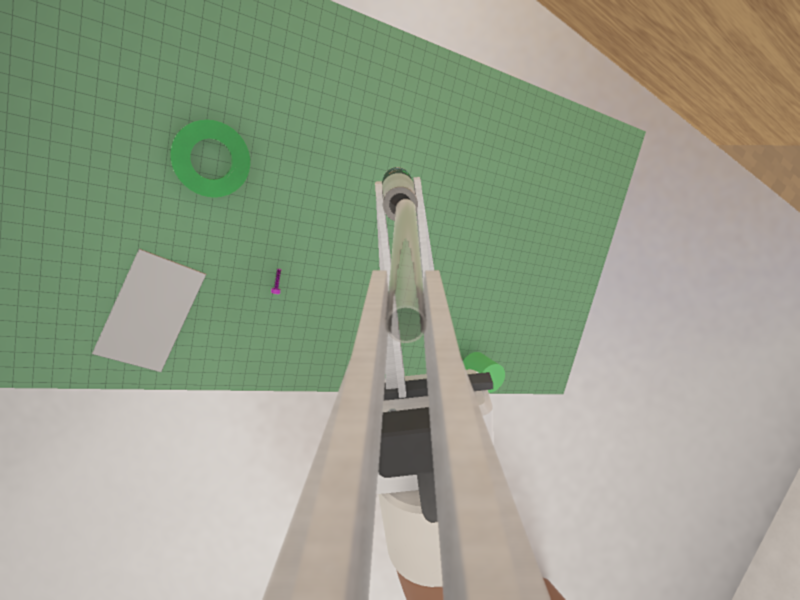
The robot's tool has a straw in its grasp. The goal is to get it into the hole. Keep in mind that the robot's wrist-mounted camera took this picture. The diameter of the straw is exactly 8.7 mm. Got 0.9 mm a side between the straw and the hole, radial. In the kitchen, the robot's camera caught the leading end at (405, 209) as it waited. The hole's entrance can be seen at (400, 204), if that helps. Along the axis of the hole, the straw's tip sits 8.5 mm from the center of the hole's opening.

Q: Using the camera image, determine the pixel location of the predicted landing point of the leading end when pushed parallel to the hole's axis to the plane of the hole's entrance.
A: (405, 206)

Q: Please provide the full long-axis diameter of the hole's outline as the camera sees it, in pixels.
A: 23 px

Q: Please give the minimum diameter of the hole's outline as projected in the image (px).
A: 22 px

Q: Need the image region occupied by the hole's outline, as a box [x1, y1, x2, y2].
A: [389, 193, 411, 215]

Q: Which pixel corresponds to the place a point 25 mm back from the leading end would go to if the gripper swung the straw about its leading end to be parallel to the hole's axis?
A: (407, 218)

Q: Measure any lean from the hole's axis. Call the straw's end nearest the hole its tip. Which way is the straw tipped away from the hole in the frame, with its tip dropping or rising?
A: rising

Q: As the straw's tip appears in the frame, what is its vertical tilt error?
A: Tip tilted up

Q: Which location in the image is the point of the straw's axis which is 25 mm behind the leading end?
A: (405, 221)

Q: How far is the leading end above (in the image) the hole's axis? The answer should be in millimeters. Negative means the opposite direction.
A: -0.8

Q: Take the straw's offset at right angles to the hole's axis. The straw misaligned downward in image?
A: Yes

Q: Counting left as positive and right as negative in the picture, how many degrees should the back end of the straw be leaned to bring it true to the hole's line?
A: -2°

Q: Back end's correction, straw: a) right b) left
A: a

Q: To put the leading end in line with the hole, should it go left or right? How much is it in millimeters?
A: left, 2.2 mm

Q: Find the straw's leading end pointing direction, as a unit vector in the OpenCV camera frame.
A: [0.01, -0.37, 0.93]
